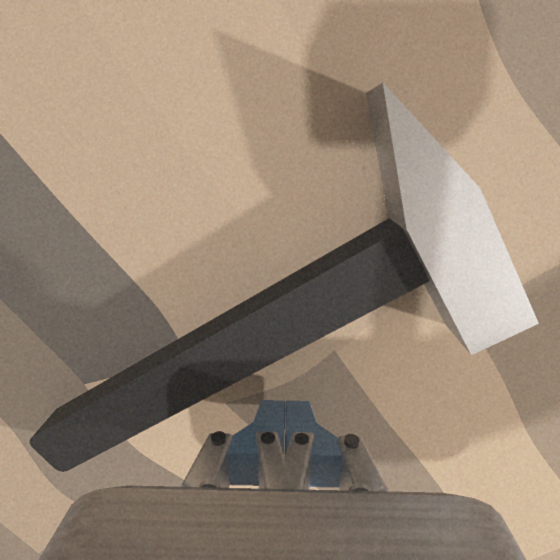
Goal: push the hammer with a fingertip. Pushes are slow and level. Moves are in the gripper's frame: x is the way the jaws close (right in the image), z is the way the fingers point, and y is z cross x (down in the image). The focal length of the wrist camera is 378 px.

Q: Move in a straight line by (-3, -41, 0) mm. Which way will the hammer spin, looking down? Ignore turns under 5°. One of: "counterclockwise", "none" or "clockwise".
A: clockwise
